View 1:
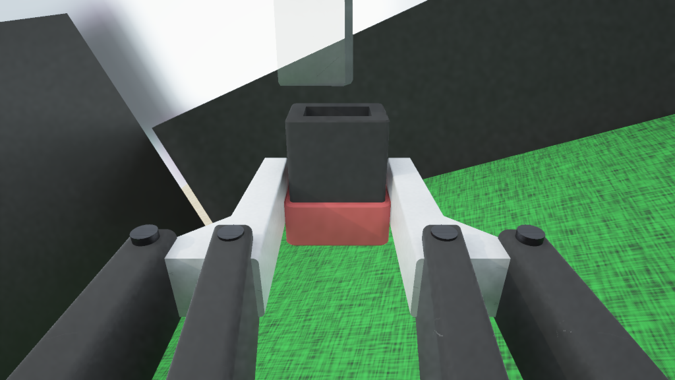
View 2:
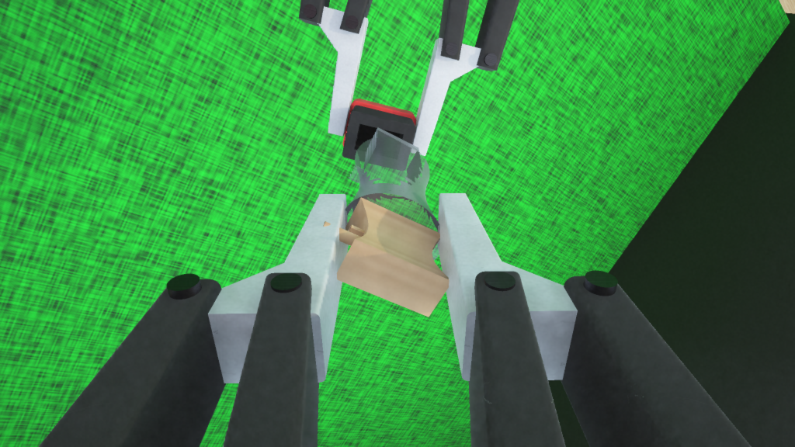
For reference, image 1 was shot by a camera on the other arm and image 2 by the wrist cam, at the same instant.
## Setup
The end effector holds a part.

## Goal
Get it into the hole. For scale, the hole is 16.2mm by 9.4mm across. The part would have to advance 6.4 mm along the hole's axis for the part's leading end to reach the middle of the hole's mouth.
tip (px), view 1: (316, 84)
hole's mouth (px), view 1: (337, 111)
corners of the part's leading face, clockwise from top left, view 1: (280, 85), (292, 83), (351, 83), (343, 85)
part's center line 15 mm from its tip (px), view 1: (314, 15)
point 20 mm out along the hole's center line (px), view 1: (337, 22)
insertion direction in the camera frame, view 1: [0.00, 0.90, 0.43]
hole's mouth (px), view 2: (378, 141)
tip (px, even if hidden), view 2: (392, 148)
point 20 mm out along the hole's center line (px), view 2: (378, 152)
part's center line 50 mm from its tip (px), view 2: (392, 208)
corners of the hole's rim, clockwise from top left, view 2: (359, 123), (403, 134), (397, 159), (354, 149)
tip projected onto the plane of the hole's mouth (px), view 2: (392, 144)
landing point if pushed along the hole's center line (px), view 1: (317, 111)
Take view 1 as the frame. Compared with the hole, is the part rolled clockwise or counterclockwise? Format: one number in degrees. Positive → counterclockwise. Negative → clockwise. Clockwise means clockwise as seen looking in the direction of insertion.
-13.1
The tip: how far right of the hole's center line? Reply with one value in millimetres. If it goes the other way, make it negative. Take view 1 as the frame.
-5
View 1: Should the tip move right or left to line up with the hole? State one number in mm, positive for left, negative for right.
-5
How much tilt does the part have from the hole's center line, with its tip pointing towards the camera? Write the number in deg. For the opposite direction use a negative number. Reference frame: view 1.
6.9
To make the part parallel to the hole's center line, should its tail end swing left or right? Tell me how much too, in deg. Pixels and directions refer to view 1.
right, 0.6 deg
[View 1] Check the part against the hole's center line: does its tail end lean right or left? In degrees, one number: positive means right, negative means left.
-0.6
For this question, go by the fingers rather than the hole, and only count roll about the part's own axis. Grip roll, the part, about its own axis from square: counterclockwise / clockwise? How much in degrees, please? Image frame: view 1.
clockwise, 27.1 deg
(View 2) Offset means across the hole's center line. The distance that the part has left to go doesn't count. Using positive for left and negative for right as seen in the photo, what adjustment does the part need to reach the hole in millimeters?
+5 mm
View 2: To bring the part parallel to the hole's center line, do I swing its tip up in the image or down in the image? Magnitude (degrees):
down, 6.9 deg
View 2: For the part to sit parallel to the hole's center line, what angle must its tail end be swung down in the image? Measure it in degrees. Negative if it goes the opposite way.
-6.9
